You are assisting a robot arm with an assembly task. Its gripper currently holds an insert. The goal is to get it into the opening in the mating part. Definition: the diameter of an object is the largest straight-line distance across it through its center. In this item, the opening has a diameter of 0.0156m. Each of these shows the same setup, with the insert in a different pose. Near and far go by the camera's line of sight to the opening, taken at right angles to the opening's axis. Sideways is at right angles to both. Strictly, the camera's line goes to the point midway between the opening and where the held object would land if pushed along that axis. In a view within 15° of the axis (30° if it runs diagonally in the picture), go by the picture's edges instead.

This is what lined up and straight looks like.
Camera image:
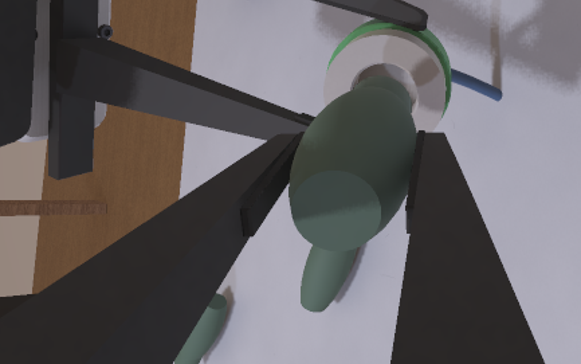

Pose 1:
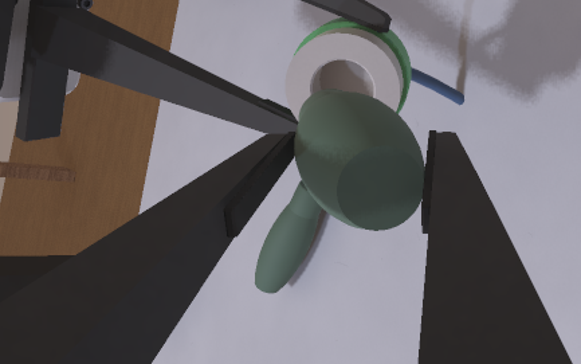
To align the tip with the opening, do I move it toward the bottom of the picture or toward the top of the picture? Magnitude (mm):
1.7 mm up
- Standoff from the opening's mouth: 21.1 mm

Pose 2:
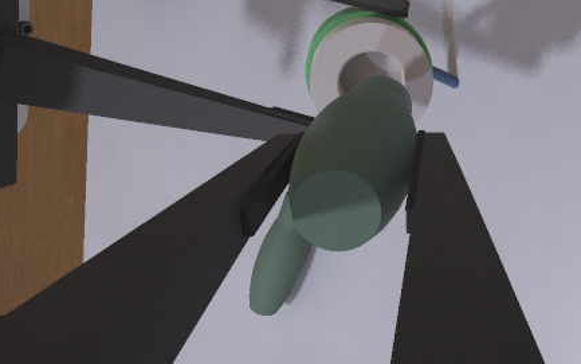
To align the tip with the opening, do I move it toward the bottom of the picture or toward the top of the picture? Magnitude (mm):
2.7 mm up
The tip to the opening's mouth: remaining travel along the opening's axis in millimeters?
Can't tell exactly from nearly end-on: about 6 to 22 mm. A side view would settle it.

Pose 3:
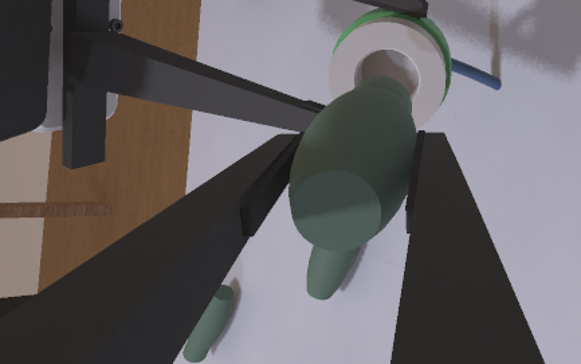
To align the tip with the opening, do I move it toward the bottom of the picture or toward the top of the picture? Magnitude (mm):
2.1 mm up
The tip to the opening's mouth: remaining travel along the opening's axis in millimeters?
Can't tell exactly from nearly end-on: about 12 to 29 mm. A side view would settle it.

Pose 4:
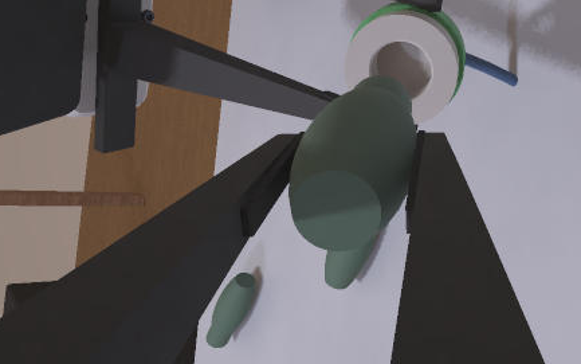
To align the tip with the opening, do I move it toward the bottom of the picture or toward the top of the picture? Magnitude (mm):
3.4 mm up
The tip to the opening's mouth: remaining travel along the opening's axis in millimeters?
Can't tell exactly from nearly end-on: about 17 to 34 mm. A side view would settle it.

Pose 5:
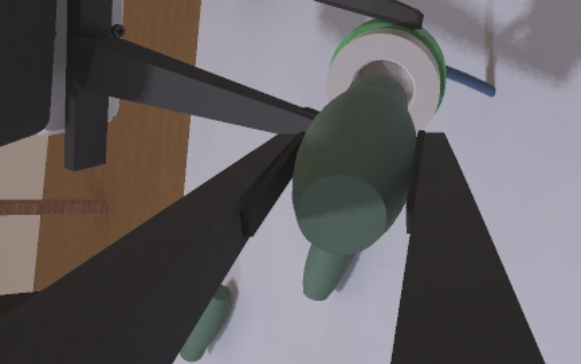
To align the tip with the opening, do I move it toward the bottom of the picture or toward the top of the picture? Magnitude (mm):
1.9 mm down
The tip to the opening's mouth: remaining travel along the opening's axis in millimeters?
Can't tell exactly from nearly end-on: about 16 to 33 mm. A side view would settle it.

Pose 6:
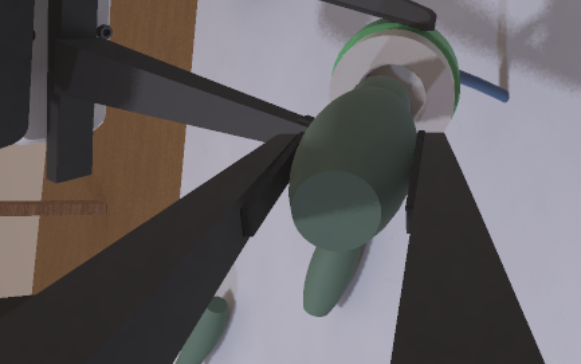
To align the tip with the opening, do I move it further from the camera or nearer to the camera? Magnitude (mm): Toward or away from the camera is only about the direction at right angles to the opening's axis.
1.4 mm nearer
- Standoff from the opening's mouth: 4.7 mm

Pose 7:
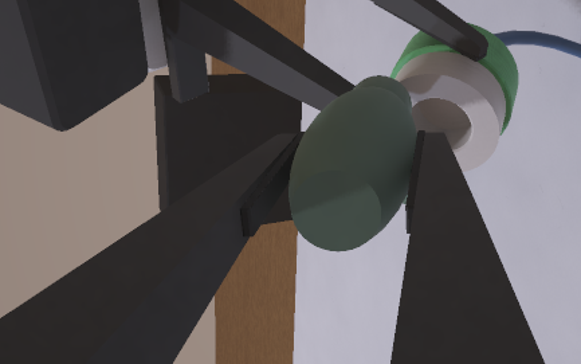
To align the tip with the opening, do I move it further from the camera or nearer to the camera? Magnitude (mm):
2.5 mm further
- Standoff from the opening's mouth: 5.2 mm
